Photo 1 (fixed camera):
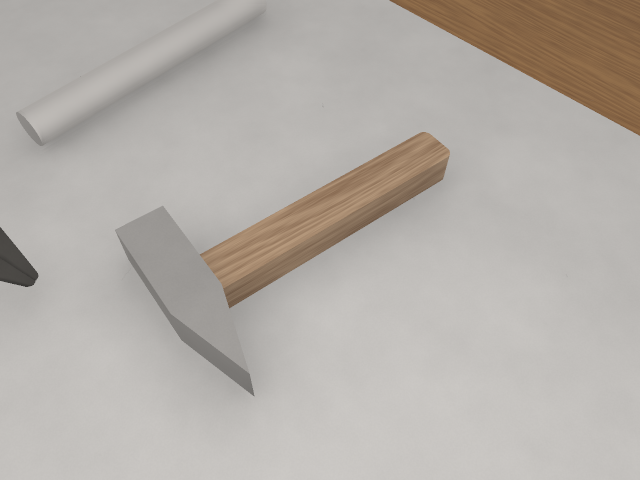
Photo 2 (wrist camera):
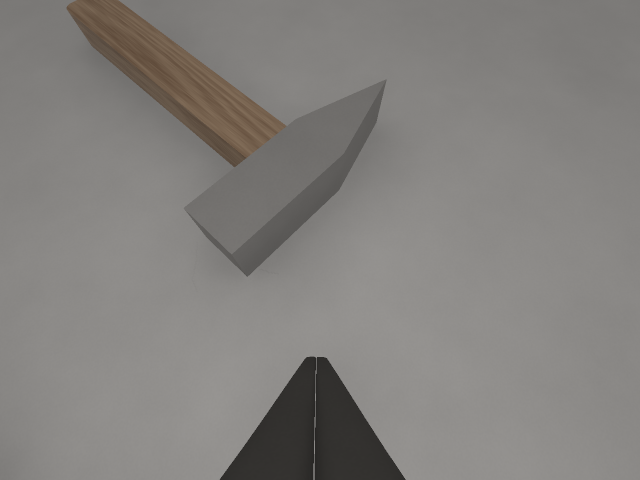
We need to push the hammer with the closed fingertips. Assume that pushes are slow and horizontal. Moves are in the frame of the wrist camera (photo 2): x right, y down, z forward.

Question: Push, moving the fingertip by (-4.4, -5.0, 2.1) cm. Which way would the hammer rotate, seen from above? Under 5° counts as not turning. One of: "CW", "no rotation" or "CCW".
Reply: CW

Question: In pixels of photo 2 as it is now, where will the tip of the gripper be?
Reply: (214, 226)

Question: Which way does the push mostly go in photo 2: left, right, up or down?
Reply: up

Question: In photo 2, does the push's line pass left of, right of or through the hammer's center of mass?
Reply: Left of it
